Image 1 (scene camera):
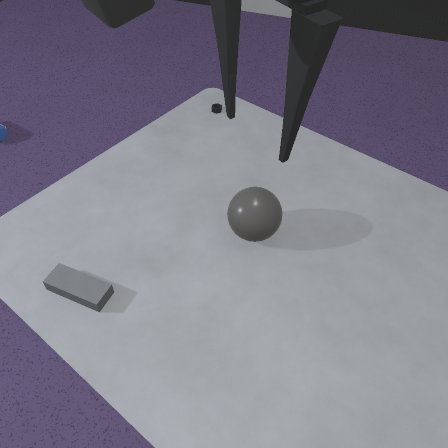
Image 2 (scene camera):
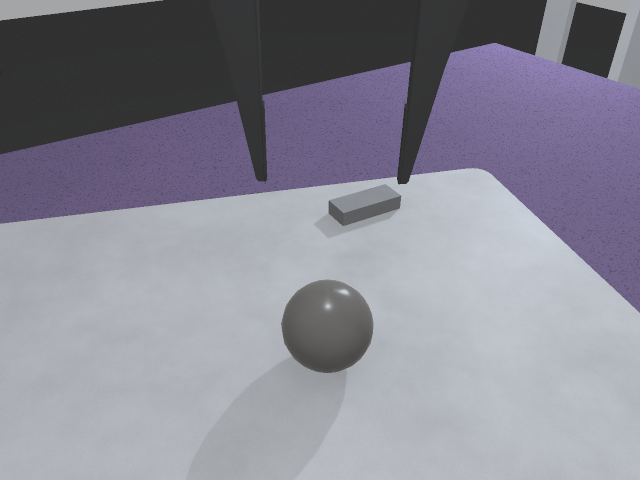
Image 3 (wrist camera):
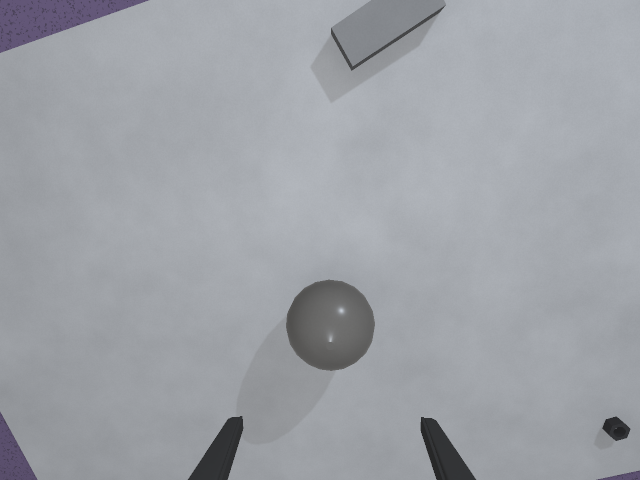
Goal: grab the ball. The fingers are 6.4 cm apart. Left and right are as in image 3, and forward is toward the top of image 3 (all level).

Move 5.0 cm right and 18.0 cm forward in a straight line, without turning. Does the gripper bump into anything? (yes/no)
no
